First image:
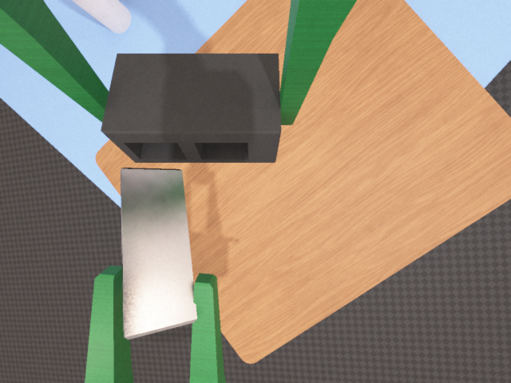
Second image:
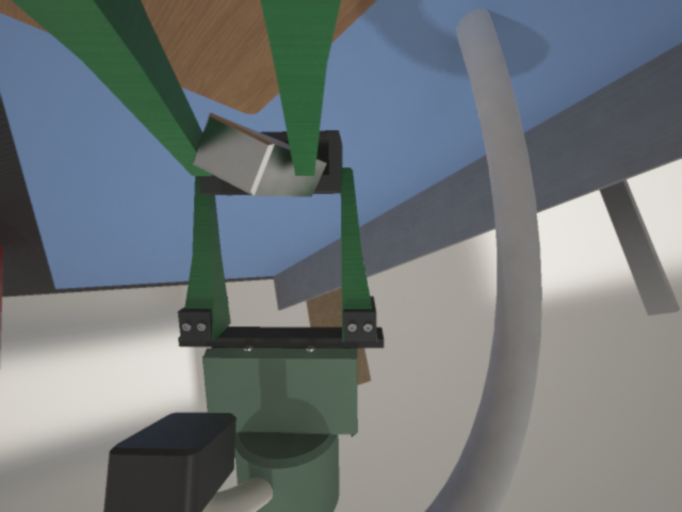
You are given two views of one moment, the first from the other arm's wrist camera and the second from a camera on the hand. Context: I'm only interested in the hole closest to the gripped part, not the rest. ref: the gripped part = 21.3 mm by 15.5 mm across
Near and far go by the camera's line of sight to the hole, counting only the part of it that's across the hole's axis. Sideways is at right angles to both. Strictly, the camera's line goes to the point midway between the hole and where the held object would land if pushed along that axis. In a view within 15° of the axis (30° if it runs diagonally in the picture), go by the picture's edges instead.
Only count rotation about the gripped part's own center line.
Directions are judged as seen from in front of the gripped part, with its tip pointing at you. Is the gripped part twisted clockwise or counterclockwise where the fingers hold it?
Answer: Counterclockwise
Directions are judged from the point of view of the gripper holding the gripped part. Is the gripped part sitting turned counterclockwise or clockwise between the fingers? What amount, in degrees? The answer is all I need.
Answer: 26° clockwise
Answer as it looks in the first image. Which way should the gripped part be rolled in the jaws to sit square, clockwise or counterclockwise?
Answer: Counterclockwise
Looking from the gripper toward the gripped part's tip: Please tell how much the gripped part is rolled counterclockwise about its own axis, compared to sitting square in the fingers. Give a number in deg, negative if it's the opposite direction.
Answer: -26
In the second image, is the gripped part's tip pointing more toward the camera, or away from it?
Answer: Away
